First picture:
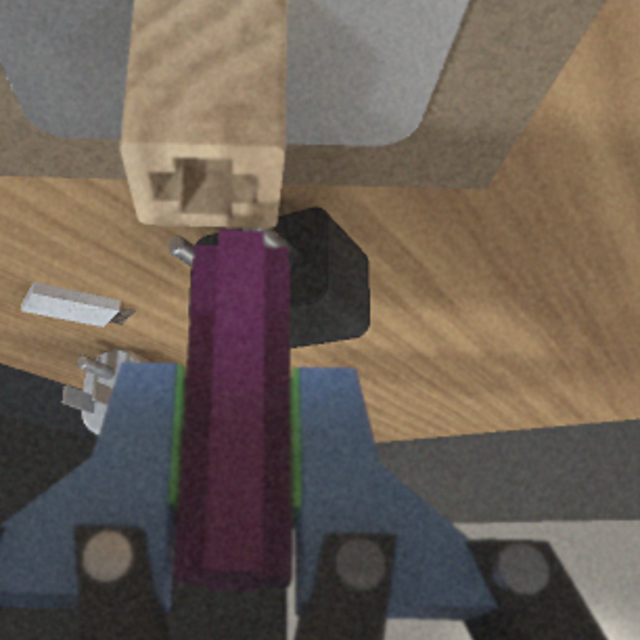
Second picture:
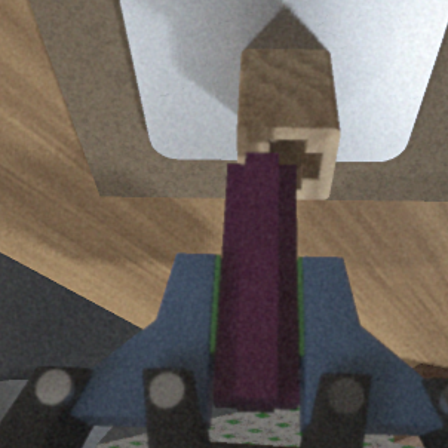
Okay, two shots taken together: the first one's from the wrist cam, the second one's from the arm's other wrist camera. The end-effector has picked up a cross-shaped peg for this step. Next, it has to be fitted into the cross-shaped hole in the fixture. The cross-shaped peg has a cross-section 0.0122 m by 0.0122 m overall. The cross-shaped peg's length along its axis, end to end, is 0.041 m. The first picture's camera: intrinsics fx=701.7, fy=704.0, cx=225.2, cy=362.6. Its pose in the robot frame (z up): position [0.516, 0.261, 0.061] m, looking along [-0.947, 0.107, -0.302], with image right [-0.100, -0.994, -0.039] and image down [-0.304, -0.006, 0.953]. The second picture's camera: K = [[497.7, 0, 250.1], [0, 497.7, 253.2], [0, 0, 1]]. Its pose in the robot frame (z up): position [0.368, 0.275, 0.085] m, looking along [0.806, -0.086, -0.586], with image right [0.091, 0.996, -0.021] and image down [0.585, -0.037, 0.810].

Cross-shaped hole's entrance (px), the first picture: [205, 189]
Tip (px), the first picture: [240, 259]
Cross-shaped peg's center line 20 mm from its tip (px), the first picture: [237, 398]
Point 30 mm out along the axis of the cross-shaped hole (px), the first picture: [192, 419]
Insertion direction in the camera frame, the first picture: [0.04, -0.95, 0.30]
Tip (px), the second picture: [261, 173]
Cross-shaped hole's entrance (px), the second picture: [286, 166]
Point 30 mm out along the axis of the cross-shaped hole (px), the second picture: [289, 296]
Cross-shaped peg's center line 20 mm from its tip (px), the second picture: [259, 273]
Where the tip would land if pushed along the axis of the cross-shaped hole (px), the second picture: [261, 146]
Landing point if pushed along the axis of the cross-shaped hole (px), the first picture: [242, 210]
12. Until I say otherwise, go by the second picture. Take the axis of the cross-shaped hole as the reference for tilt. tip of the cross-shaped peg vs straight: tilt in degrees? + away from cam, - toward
-9°
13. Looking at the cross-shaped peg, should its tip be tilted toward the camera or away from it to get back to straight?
away
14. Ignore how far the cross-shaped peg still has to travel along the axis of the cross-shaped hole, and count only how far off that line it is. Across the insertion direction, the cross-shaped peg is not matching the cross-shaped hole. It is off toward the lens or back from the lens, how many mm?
Toward the lens, 5.2 mm.
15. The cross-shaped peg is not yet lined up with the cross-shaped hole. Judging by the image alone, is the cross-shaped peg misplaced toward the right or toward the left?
Toward the left
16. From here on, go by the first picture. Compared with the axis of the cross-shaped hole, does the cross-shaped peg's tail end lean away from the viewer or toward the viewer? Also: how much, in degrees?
9° toward
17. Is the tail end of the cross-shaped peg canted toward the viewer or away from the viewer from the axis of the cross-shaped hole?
Toward
